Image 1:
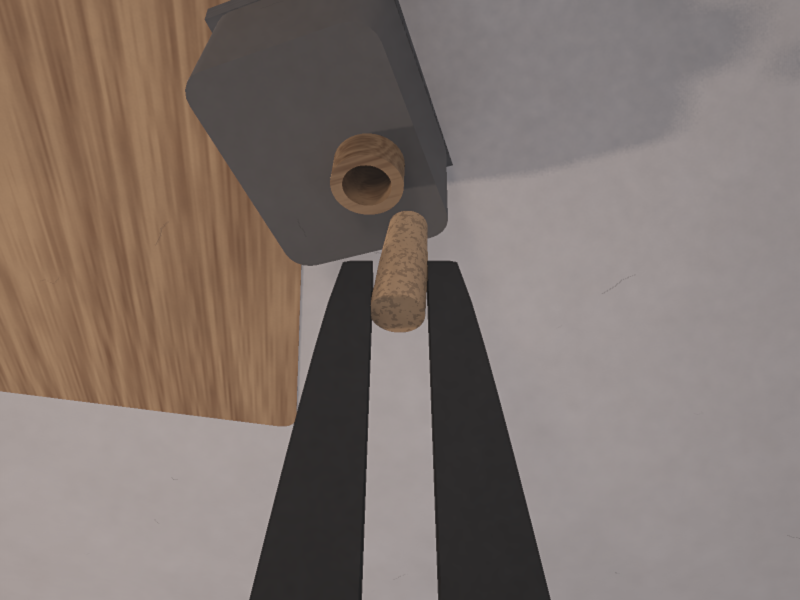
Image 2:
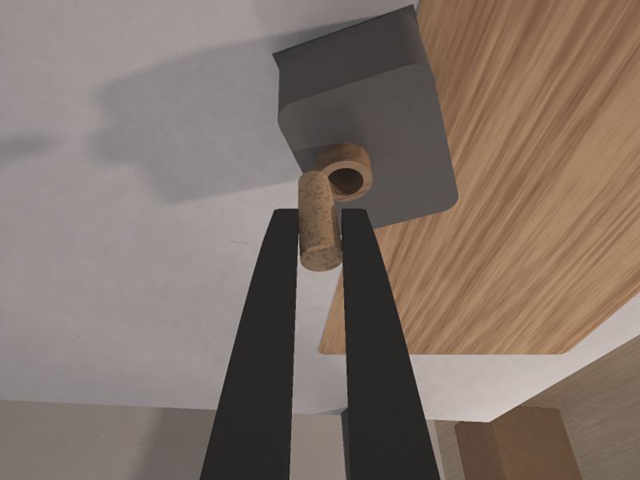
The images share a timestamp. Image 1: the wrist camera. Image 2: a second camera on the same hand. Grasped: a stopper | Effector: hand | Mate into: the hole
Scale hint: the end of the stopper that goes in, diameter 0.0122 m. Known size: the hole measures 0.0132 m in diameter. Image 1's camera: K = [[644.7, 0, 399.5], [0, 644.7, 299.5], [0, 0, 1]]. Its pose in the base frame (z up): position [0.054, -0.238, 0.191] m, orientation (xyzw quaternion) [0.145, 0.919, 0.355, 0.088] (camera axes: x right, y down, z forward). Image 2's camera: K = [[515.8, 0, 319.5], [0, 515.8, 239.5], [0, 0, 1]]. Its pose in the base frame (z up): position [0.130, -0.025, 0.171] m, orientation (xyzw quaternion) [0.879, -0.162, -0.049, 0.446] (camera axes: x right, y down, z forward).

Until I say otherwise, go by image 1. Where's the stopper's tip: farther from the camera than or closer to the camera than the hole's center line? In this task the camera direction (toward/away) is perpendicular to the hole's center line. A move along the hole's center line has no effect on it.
Farther

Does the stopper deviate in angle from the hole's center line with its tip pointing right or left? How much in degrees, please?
3.4° right

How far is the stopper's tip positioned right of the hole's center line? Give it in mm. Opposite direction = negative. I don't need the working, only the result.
12

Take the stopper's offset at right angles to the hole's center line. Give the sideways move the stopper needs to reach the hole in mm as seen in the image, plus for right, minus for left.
-12 mm

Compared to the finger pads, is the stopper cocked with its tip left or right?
Right

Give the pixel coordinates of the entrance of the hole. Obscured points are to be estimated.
(366, 186)

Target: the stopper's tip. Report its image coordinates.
(408, 226)

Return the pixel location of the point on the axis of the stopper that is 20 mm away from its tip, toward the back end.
(401, 277)

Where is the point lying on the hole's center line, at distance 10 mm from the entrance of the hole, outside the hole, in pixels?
(364, 210)

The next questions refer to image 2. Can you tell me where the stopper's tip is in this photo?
(313, 181)

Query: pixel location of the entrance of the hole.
(344, 182)

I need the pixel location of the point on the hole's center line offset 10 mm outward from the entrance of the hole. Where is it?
(346, 202)

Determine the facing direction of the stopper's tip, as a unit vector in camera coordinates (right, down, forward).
[-0.09, -0.77, 0.63]

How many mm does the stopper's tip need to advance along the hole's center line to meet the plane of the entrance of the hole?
7 mm

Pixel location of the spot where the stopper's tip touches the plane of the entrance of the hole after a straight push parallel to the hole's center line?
(312, 167)

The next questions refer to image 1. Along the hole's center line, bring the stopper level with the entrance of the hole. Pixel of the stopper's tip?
(409, 208)
